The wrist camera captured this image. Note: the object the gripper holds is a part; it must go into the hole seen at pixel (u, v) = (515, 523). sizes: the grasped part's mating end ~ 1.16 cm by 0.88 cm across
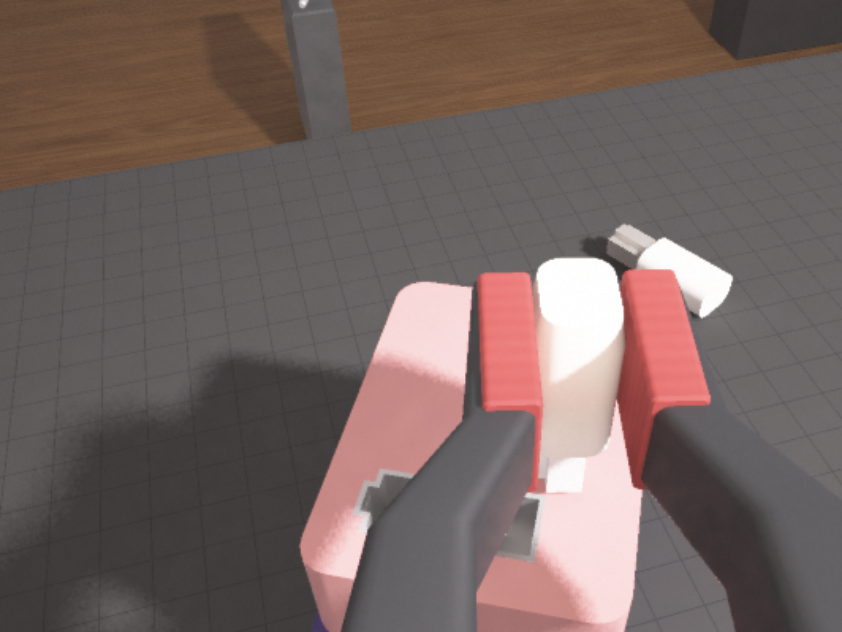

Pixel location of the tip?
[561, 467]

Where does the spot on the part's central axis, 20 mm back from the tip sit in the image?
[567, 400]

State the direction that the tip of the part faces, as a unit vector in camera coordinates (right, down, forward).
[0.01, 0.69, 0.73]

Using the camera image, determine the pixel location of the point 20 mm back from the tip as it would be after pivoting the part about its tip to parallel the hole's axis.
[567, 400]

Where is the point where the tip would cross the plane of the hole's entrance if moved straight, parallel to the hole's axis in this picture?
[560, 473]

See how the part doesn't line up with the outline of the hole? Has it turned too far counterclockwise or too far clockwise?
counterclockwise

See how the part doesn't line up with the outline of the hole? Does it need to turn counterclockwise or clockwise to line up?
clockwise

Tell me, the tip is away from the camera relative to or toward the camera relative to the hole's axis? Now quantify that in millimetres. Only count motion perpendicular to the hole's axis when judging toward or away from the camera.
Away, 12.2 mm

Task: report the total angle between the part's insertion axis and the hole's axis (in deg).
0°
